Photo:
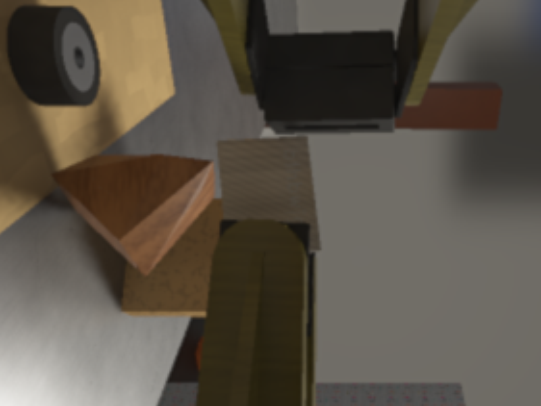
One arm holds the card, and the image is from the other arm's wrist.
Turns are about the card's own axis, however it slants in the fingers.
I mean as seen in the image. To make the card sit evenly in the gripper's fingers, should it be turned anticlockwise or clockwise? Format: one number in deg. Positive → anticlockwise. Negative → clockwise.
+16
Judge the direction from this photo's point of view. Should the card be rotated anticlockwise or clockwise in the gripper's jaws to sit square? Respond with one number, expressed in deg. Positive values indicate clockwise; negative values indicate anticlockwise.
-16
